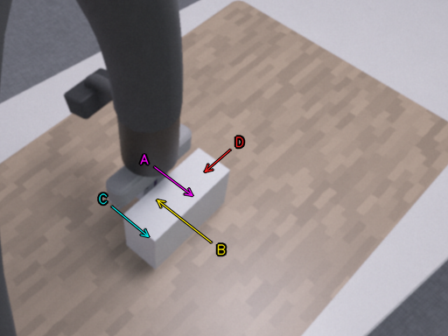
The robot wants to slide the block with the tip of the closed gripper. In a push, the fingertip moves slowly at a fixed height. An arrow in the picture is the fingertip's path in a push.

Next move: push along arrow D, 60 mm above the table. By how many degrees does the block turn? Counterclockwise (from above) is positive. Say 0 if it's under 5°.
0
